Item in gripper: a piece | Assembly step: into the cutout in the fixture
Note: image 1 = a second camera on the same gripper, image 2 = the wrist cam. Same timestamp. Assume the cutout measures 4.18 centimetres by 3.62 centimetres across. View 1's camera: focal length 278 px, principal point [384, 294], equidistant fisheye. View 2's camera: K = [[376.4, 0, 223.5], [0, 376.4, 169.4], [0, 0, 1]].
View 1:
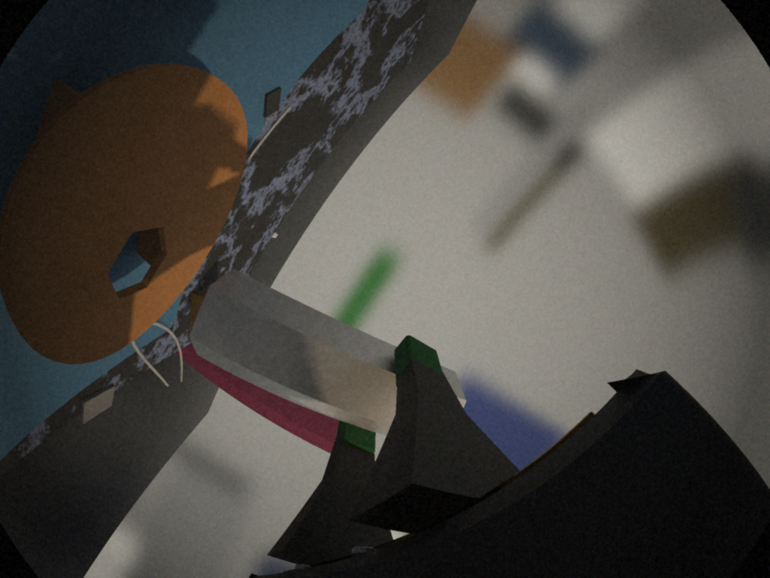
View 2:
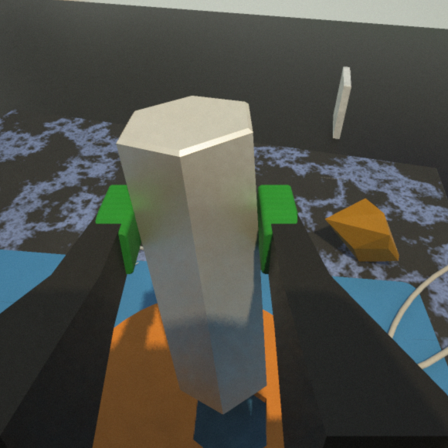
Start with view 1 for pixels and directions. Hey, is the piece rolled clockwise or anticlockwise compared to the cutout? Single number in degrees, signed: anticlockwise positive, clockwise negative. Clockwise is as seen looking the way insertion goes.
+4
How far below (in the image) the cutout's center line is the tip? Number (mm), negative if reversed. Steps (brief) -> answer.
Tip at [212, 311], cutout at [139, 262]
Gap along the axis ≈ 47.6 mm
Pushed straight in, it lands at [144, 254]
Its miss has a component of 9.9 px toward the top of the picture
Scale that way ≈ 2.05 px/mm
Offset = 9.9 / 2.05 = 4.8 mm
So: -4.8
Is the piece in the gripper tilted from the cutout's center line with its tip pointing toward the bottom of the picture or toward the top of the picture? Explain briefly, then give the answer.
Tip at [212, 311]
50 mm back along its center line: [314, 361]
If it were straight, that would be at [307, 376]
The difference has a component of 16.2 px toward the top of the picture
At about 2.3 px/mm, that's 16.2 / 2.3 = 7.0 mm
Its rear end leans asin(7.0 / 50) = 8° that way, so its tip points toward the bottom of the picture
So: Down
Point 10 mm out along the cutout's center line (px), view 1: [151, 274]
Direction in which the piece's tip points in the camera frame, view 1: [-0.88, -0.43, -0.21]
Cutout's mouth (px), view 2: [231, 417]
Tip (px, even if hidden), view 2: [223, 365]
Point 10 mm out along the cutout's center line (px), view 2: [231, 409]
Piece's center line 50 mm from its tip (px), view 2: [211, 284]
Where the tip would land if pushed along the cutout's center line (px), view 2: [222, 412]
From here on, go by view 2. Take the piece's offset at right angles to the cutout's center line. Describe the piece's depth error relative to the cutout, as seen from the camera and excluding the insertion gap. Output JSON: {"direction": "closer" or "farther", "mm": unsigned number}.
{"direction": "farther", "mm": 2.1}
